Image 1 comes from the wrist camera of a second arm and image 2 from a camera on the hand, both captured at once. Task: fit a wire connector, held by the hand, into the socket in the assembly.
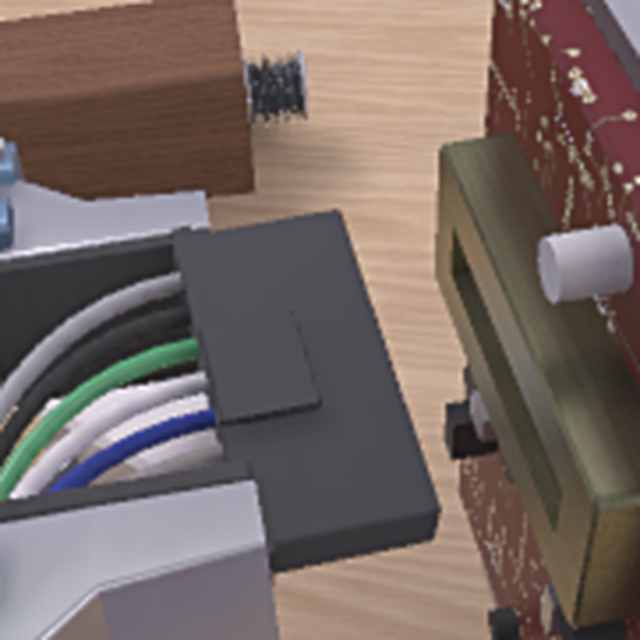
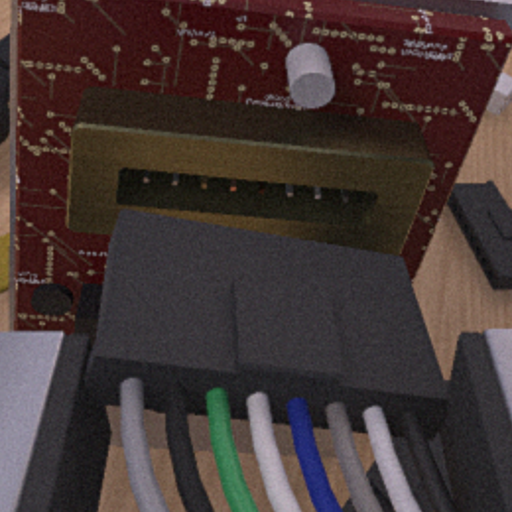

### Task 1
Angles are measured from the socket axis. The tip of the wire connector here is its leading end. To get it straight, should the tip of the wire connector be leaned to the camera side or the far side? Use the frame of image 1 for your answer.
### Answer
Lean it 3° to the camera side.

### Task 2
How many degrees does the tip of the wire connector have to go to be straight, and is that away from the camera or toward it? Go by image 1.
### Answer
3°, toward the camera

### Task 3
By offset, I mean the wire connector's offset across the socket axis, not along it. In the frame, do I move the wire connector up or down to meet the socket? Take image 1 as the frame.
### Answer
down

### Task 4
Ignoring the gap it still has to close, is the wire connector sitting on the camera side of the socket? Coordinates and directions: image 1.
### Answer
Yes

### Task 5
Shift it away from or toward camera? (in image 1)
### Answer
Away

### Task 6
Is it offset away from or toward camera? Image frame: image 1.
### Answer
Toward
